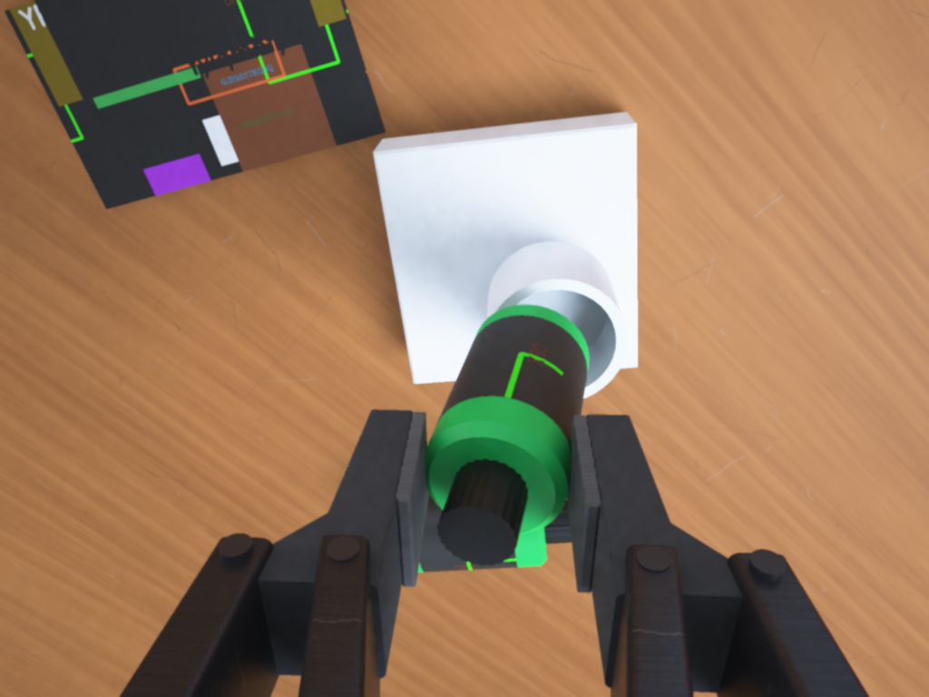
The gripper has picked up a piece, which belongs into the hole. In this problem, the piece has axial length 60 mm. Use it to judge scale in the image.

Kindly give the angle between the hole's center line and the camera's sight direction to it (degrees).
28°

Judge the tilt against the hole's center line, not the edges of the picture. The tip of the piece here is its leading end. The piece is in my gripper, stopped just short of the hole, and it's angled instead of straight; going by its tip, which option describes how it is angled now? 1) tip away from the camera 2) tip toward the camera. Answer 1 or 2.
2

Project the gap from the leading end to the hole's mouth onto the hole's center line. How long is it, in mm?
3.6 mm

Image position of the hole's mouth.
(556, 344)

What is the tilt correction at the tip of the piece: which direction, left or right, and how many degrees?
Left, 11°

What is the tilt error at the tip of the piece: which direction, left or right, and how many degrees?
Right, 11°

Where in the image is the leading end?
(531, 351)

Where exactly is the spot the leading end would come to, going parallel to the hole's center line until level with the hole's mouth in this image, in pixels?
(531, 344)

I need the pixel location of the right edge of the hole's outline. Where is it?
(616, 338)

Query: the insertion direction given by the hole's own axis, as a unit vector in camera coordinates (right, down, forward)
[0.05, -0.47, 0.88]

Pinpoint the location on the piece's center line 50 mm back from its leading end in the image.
(488, 495)

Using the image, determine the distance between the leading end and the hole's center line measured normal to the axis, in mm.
6.0 mm
